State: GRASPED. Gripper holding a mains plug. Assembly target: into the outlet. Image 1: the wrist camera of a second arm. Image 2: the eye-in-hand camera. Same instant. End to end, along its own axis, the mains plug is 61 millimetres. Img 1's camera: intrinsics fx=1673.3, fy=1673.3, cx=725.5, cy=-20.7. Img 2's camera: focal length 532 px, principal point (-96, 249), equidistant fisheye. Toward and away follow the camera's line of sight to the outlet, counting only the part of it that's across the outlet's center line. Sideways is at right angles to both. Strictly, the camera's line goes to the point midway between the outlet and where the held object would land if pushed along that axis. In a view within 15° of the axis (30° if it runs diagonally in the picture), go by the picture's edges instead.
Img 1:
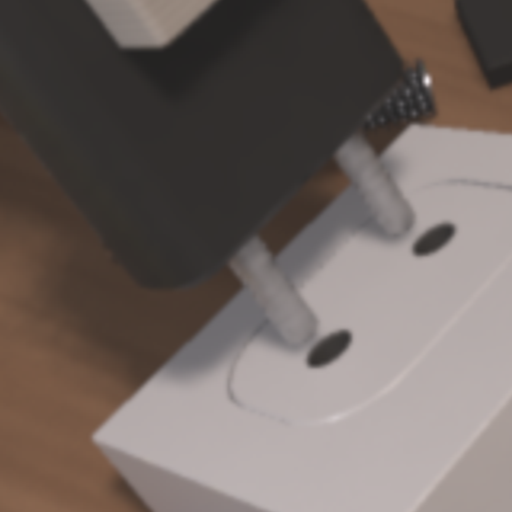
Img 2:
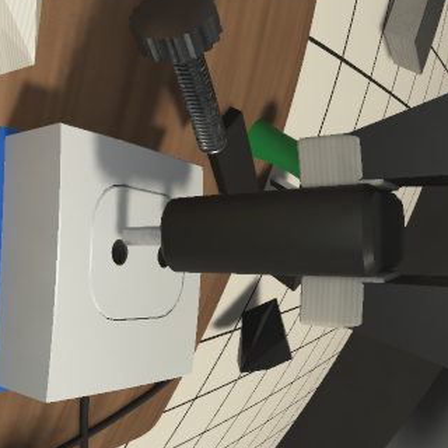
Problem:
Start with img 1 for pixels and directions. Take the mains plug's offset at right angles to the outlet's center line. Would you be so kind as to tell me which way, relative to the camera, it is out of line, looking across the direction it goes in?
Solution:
Away from the camera

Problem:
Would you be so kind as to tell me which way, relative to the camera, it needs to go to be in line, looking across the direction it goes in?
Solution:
Toward the camera

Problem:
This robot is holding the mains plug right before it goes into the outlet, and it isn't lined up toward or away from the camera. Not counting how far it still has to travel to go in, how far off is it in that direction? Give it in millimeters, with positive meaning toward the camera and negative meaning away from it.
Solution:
-4.2 mm

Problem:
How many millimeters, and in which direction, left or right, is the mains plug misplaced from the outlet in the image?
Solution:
1.7 mm, left

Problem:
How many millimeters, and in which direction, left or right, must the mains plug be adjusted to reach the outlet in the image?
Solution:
1.7 mm, right

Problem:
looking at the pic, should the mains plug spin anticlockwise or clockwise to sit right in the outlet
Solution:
clockwise

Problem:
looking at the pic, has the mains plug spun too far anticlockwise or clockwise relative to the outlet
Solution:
anticlockwise
